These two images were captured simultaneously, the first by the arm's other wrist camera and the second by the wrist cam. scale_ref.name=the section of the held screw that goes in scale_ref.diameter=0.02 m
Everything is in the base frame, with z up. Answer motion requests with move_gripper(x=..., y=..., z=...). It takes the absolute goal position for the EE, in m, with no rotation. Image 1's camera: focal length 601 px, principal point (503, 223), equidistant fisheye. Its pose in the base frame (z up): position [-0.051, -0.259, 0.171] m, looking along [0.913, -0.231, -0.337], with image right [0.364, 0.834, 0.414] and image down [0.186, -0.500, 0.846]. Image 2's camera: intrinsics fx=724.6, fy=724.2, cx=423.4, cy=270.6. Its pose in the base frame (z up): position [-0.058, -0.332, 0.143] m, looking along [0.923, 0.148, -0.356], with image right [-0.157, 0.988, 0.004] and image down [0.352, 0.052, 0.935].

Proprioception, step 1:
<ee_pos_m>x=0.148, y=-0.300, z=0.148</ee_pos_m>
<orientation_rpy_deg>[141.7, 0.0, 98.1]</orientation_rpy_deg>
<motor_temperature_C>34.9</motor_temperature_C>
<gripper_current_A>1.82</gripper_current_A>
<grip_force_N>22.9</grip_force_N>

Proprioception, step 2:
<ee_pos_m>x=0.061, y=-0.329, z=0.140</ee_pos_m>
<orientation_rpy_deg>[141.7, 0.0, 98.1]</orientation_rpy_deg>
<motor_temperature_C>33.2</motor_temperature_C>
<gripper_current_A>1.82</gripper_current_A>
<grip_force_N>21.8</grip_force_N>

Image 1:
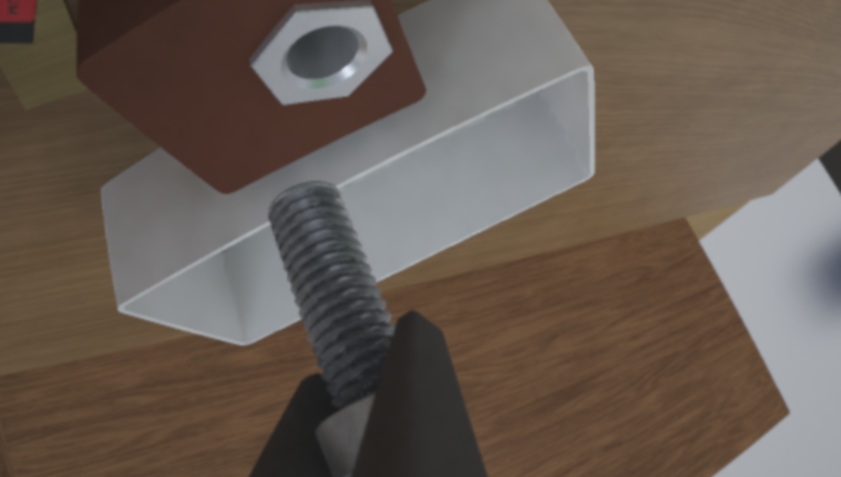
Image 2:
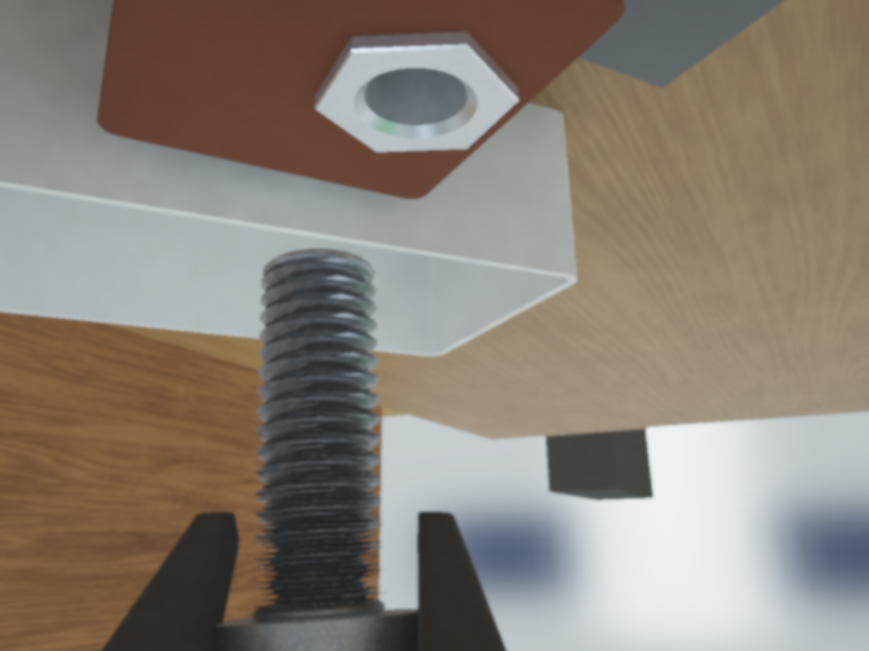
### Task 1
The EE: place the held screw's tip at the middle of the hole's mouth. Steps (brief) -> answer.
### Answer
Now at x=0.061, y=-0.329, z=0.140
Move by x=0.004, y=0.018, z=-0.038
x: 0.061 + 0.004 = 0.065
y: -0.329 + 0.018 = -0.311
z: 0.140 - 0.038 = 0.102
Final answer: move_gripper(x=0.065, y=-0.311, z=0.102)
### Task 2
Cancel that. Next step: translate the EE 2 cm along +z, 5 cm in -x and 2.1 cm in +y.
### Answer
move_gripper(x=0.011, y=-0.308, z=0.160)
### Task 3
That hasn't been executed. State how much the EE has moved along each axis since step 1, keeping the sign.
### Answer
x=-0.087, y=-0.029, z=-0.008
